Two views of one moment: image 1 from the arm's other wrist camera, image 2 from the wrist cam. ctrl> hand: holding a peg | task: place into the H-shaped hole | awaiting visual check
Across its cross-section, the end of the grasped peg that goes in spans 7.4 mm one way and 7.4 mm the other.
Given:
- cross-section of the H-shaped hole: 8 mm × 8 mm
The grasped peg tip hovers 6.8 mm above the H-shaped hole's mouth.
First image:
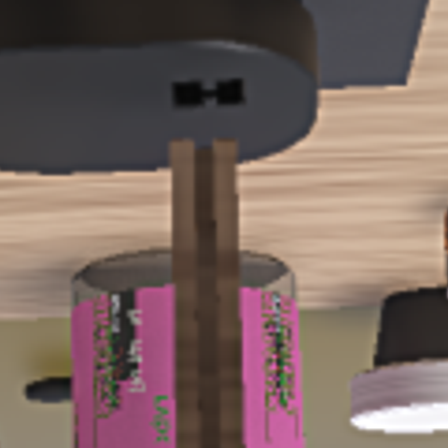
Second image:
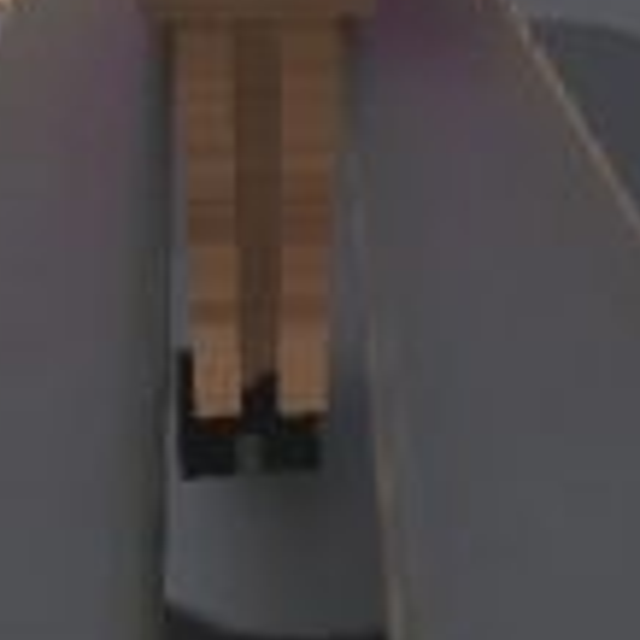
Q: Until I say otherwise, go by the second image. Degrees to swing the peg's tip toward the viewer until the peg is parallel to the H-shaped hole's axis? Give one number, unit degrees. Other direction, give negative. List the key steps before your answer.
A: Tip at (258, 355)
30 mm back along its center line: (255, 123)
If it were straight, that would be at (248, 80)
The difference has a component of 41.7 px toward the viewer
At about 16.89 px/mm, that's 41.7 / 16.89 = 2.5 mm
Its rear end leans asin(2.5 / 30) = 5° that way, so its tip points away from the viewer
=> 5
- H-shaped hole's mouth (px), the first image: (208, 94)
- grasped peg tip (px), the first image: (203, 151)
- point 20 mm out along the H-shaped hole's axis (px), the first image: (214, 261)
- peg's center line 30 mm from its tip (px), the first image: (209, 403)
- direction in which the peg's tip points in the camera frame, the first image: [-0.03, -0.97, 0.25]
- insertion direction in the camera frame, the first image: [-0.04, -0.98, 0.17]
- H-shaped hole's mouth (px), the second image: (246, 408)
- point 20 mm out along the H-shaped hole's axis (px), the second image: (239, 244)
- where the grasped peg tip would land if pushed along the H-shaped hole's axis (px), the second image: (260, 408)
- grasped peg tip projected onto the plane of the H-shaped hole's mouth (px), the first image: (201, 94)
